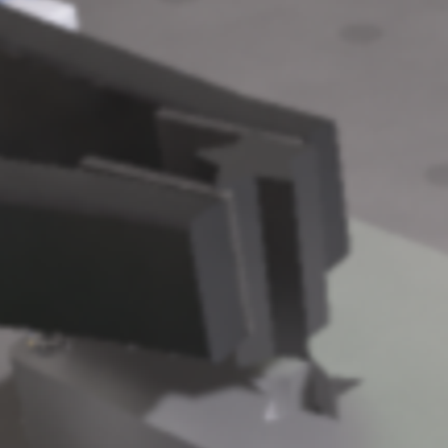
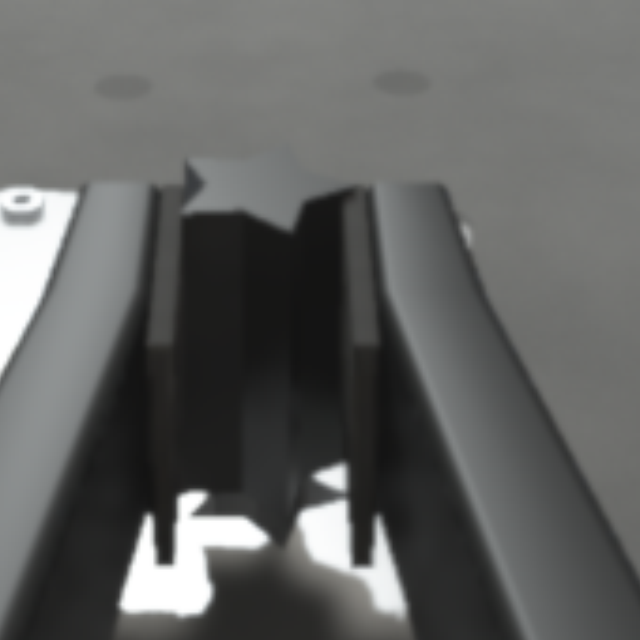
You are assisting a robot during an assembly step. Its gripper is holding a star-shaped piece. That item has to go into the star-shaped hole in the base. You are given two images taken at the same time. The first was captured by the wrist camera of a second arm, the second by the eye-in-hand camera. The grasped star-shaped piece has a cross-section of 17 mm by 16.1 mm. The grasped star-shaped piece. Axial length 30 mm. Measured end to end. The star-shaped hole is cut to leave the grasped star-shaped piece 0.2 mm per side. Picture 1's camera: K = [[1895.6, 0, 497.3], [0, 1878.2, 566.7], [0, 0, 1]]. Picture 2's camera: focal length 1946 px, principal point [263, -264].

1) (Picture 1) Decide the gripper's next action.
Roll the star-shaped piece 7 deg clockwise, as seen from its top. Move the star-shaped piece 4.0 mm right and 4.0 mm closer to the camera. Then slide it straight in.
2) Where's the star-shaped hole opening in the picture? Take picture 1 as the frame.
[306, 391]
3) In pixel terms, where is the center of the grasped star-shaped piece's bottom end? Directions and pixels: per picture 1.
[273, 338]
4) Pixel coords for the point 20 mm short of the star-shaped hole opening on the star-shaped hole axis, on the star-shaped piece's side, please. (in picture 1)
[295, 276]
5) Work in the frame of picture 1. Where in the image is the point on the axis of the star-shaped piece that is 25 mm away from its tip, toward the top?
[257, 188]
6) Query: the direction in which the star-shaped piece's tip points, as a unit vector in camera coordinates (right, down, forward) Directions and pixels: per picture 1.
[0.01, 0.76, 0.65]
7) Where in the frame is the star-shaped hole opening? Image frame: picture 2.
[265, 489]
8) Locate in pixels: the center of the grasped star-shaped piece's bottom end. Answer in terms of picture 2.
[258, 462]
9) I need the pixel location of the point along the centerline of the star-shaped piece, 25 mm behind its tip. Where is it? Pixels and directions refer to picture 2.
[259, 230]
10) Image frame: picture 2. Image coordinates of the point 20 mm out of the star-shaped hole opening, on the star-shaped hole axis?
[266, 313]
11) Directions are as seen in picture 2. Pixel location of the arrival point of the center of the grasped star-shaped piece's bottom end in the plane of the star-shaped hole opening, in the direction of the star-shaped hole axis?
[257, 526]
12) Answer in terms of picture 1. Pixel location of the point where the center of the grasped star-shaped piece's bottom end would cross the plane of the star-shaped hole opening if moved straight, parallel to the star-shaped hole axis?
[278, 378]
